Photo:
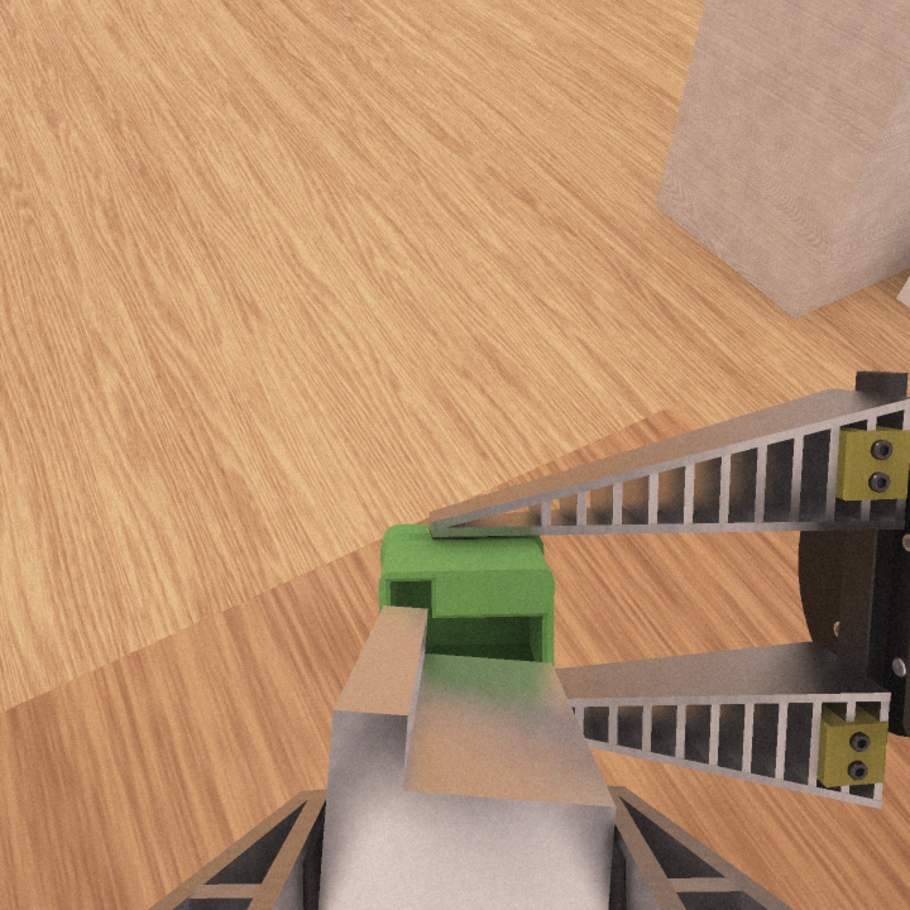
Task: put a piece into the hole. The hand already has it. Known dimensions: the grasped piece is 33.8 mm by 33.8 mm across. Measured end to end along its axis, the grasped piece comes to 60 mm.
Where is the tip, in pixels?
(462, 697)

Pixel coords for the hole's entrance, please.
(467, 654)

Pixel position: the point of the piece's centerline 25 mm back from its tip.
(463, 747)

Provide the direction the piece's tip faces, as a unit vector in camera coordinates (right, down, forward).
[0.00, 0.00, 1.00]

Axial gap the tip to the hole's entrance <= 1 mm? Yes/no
No

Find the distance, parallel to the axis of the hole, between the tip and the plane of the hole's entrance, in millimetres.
22 mm

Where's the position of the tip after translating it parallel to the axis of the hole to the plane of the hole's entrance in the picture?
(459, 650)

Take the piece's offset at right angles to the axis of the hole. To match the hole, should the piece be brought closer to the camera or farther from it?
Farther

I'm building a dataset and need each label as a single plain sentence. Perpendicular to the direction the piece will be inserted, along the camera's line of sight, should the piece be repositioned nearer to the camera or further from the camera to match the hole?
It should be repositioned further from the camera.

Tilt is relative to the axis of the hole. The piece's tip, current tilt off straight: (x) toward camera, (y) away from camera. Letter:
y

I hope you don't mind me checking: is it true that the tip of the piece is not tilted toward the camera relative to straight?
Yes

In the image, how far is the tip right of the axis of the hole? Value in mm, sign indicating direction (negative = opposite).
-2

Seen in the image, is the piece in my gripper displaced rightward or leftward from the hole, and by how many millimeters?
Leftward, 2 mm

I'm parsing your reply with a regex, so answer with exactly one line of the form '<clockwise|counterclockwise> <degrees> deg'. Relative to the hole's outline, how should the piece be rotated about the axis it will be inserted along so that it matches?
counterclockwise 5.2 deg

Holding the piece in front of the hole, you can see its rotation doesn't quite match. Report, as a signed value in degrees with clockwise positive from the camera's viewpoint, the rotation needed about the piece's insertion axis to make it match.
-5.2 degrees

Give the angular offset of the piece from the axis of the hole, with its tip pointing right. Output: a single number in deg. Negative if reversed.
0.9

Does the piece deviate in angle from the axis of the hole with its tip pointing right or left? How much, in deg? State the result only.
0.9 degrees right
